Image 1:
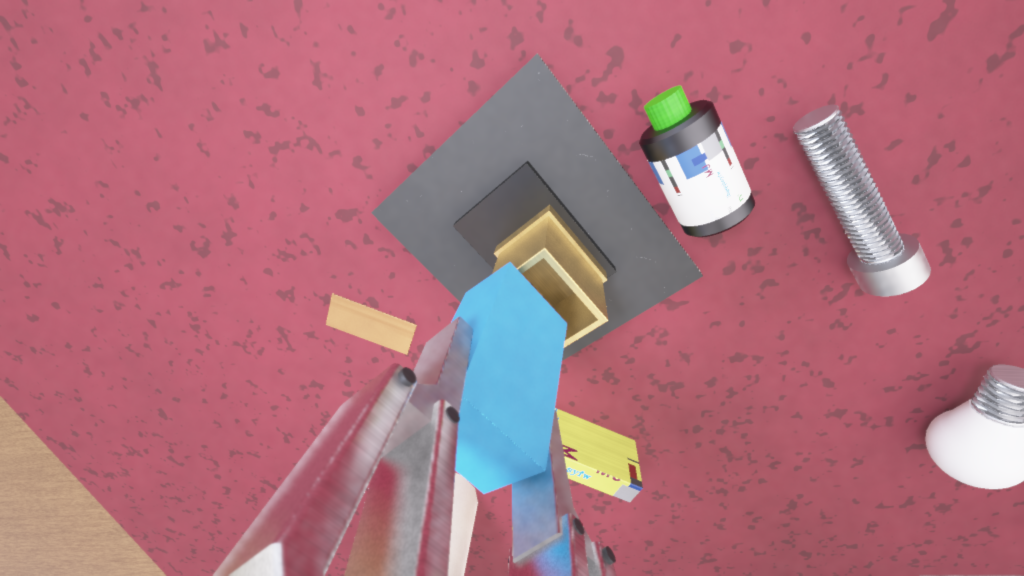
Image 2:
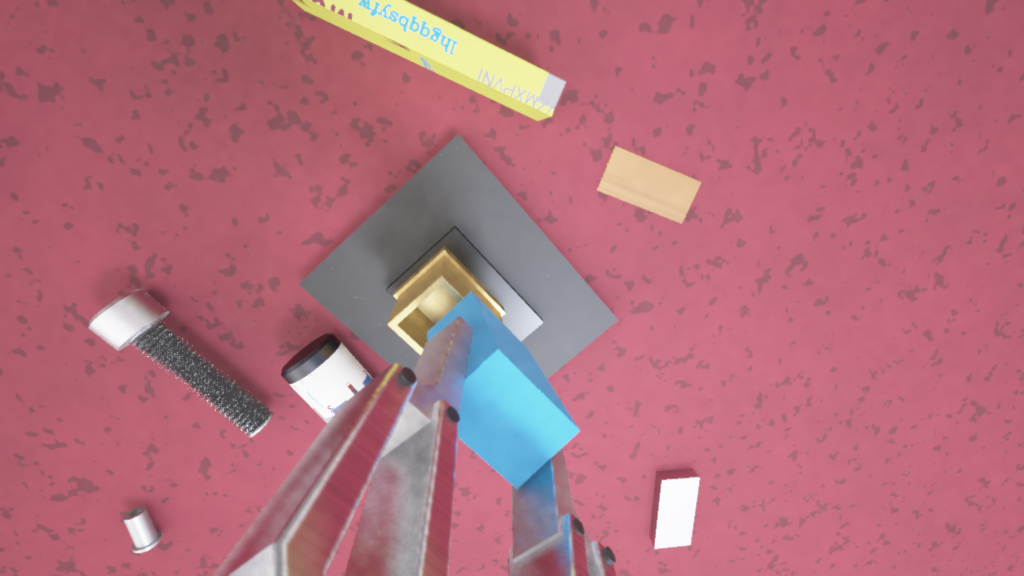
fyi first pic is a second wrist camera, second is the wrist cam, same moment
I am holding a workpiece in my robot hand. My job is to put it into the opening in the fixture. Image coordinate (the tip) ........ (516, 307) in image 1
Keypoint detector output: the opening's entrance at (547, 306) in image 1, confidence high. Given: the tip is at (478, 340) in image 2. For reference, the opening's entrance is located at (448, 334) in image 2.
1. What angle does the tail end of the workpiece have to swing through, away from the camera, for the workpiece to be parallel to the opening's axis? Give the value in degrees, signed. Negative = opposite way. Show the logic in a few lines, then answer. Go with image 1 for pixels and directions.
If it were straight, the workpiece would be seen about 31° from end-on
It's seen about 37° from end-on
Its tail end leans 37 - 31 = 6° farther from the camera, so its tip points closer to the camera
Final answer: -6
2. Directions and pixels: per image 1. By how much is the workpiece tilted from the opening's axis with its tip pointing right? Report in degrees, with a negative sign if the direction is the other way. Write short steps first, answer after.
Tip at (516, 307)
50 mm back along its center line: (492, 384)
If it were straight, that would be at (502, 377)
The difference has a component of 9.6 px left
At about 2.68 px/mm, that's 9.6 / 2.68 = 3.6 mm
Its tail end leans asin(3.6 / 50) = 4° that way, so its tip points right
Final answer: 4
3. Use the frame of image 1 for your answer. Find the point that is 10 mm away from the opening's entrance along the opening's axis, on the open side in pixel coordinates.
(546, 317)
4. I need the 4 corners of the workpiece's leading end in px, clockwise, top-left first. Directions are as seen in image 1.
(466, 292), (510, 261), (567, 323), (522, 348)
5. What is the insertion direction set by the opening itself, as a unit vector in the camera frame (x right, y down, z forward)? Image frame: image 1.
[0.11, -0.47, 0.87]
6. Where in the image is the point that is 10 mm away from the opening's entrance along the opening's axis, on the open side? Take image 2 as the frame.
(448, 342)
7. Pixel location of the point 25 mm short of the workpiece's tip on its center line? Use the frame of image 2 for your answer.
(485, 359)
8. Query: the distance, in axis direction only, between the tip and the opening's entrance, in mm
5.5
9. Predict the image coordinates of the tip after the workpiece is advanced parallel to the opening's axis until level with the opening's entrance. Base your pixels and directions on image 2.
(478, 335)
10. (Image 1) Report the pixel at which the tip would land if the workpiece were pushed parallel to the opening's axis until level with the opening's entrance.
(517, 302)
